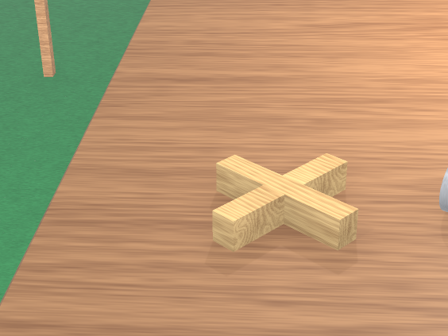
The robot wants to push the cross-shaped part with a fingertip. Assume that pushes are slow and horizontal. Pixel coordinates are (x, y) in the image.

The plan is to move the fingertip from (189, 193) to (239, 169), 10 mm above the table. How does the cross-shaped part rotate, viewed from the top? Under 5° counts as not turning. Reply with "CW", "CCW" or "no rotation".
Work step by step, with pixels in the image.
In the image, it goes mostly right.
The center of mass is at (282, 199).
The push's line passes above the center of mass.
Pushing right, above the center of mass, turns it clockwise.
Answer: CW
